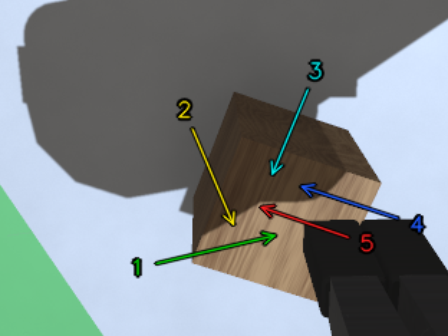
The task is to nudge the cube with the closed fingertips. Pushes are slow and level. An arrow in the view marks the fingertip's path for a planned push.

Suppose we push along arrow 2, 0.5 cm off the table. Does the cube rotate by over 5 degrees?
Yes.

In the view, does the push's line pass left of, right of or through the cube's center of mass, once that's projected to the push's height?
Left of it

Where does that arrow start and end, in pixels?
From [192, 128] to [233, 224]
